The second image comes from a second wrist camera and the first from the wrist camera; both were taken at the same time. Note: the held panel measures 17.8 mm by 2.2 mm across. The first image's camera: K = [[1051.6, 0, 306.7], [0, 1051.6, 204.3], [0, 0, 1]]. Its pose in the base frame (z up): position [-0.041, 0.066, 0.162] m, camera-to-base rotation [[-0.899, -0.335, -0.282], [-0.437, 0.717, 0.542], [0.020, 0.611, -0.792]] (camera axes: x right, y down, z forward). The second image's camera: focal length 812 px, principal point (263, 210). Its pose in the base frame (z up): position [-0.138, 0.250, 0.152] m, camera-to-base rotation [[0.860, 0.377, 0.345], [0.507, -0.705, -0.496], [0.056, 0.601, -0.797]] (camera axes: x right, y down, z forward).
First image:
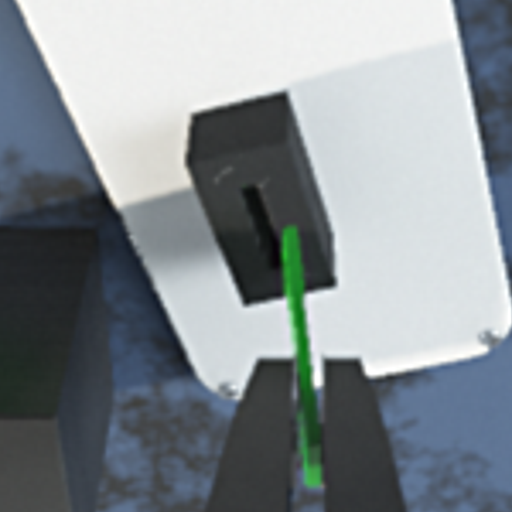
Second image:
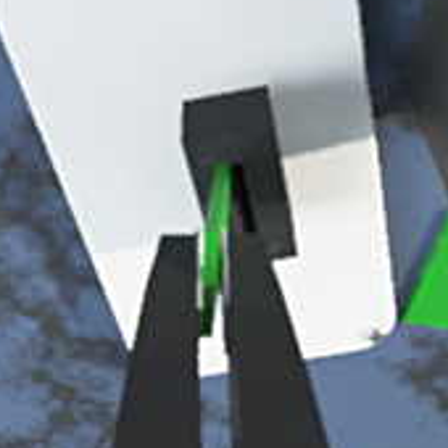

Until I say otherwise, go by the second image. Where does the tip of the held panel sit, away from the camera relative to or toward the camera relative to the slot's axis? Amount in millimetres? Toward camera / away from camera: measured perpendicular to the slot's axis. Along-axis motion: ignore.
Toward, 2.5 mm
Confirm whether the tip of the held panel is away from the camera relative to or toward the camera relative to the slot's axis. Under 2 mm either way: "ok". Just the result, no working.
Toward
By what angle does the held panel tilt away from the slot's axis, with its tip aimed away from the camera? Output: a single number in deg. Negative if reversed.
+19
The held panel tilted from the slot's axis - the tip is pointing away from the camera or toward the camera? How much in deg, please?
Away, 19 degrees
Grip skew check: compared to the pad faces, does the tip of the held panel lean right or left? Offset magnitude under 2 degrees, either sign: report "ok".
Right
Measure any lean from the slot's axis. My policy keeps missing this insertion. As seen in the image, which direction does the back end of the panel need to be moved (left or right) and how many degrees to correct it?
Right, 3 degrees
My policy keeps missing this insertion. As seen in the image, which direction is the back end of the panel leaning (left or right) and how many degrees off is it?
Left, 3 degrees
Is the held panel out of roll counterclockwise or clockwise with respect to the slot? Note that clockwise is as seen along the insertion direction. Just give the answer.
Clockwise
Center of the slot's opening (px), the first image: (264, 230)
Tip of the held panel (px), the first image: (290, 255)
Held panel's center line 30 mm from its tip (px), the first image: (309, 422)
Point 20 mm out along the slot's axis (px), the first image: (262, 311)
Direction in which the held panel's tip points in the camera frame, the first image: [-0.11, -0.82, 0.56]
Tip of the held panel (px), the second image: (222, 207)
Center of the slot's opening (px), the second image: (243, 204)
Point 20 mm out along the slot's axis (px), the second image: (247, 270)
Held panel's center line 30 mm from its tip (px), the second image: (211, 267)
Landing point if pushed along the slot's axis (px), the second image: (221, 194)
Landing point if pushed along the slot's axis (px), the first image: (290, 239)
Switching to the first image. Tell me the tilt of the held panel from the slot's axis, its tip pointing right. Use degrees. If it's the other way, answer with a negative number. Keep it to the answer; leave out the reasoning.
-5
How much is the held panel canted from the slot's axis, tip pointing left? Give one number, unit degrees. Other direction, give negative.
+5
